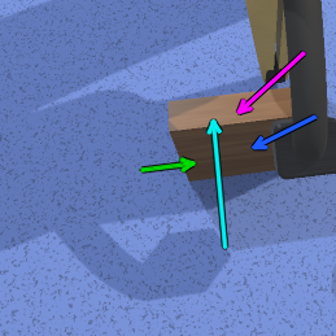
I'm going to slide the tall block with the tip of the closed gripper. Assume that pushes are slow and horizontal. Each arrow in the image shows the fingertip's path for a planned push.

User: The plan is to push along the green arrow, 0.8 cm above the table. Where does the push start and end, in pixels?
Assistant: From [142, 169] to [192, 163]

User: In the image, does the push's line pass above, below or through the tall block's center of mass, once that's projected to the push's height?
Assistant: Through it

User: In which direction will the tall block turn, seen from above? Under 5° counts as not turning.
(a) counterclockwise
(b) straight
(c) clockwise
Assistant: b
